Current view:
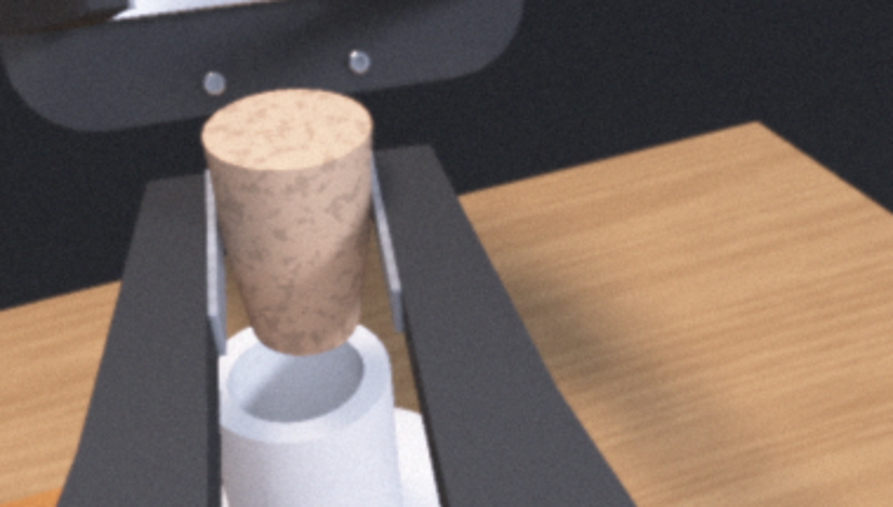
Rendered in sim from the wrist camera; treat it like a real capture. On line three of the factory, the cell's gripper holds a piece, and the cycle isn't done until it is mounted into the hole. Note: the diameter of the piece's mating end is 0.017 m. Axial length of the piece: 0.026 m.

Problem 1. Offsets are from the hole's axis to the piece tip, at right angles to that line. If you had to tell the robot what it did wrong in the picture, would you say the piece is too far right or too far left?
I'd say it's too far right.
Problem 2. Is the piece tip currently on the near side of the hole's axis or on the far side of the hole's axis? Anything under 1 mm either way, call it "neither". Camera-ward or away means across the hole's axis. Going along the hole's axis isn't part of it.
neither
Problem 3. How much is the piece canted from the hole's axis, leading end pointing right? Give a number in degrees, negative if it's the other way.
-2
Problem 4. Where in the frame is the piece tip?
(305, 320)
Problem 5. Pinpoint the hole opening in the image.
(295, 373)
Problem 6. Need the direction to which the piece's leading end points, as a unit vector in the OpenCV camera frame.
[0.06, 0.84, 0.54]
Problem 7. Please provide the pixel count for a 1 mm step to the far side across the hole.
5.3
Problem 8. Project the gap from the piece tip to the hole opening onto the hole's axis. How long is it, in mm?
8.5 mm
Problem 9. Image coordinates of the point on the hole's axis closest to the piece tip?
(287, 321)
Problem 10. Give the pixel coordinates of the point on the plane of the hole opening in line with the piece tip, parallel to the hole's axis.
(313, 373)
